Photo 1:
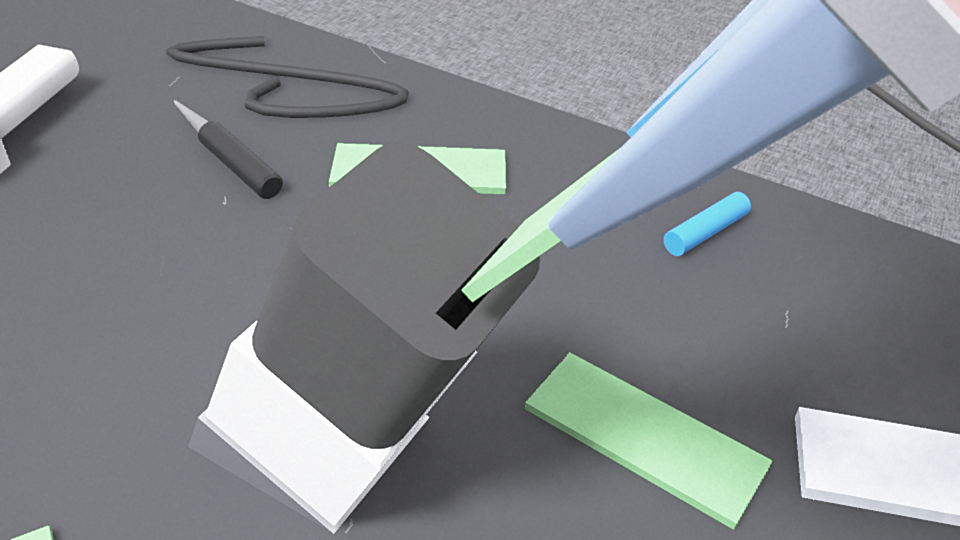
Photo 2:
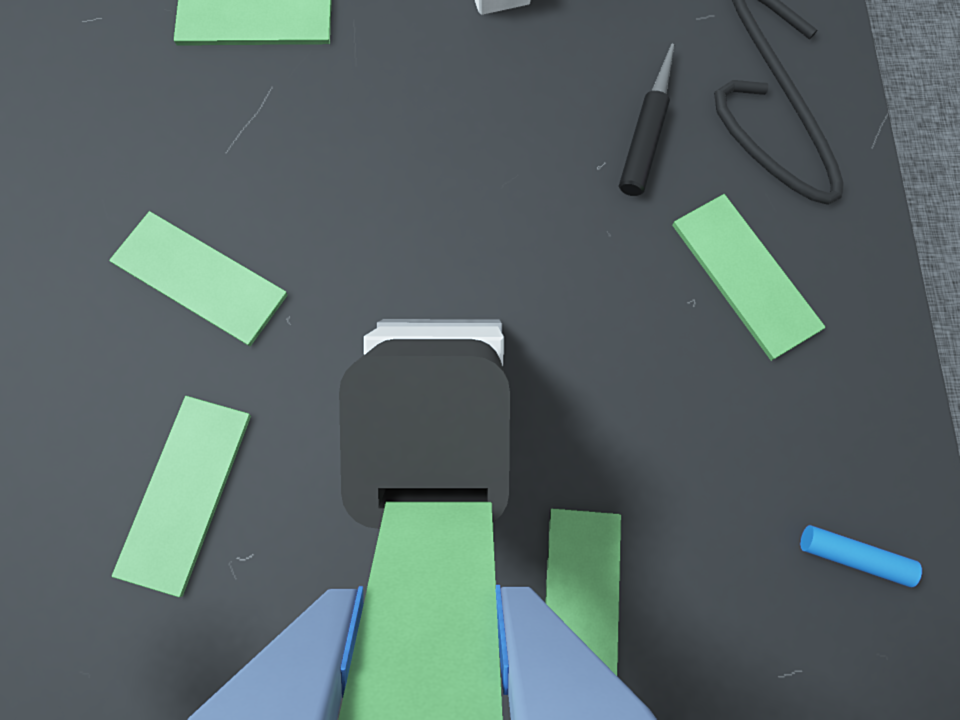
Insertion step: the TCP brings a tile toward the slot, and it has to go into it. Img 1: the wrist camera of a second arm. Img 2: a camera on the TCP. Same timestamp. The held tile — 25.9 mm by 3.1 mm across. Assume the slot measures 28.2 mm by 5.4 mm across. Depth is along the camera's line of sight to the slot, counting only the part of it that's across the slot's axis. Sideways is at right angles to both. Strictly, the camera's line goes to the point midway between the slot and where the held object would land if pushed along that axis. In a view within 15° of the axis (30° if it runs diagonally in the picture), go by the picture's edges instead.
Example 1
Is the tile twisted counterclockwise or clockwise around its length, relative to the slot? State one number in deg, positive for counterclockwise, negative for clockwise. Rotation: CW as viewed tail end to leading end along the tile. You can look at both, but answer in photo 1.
0
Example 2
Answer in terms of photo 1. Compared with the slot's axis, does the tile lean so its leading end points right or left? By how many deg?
left, 12°
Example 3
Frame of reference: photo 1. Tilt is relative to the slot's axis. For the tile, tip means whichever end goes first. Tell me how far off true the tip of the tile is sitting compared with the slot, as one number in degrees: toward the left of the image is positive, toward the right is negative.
12°
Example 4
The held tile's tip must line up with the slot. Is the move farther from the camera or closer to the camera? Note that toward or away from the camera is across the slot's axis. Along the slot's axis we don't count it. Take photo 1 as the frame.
closer
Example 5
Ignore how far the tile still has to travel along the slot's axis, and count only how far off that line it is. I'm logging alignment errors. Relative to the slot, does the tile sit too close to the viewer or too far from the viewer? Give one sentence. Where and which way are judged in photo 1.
It sits too far from the viewer.
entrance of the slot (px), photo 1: (481, 281)
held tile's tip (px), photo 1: (499, 259)
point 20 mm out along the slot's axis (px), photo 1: (520, 227)
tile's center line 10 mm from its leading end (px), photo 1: (527, 239)
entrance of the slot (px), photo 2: (433, 498)
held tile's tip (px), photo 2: (438, 507)
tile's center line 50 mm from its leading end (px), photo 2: (427, 650)
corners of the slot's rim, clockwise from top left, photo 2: (378, 487), (488, 487), (488, 508), (378, 508)
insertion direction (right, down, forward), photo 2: [-0.02, -0.12, 0.99]
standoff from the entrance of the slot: 7 mm
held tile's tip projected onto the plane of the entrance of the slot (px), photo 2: (439, 498)
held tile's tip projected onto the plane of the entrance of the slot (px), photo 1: (486, 277)
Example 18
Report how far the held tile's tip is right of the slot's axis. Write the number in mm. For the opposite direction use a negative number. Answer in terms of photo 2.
2
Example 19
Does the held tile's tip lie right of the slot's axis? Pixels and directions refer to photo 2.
yes
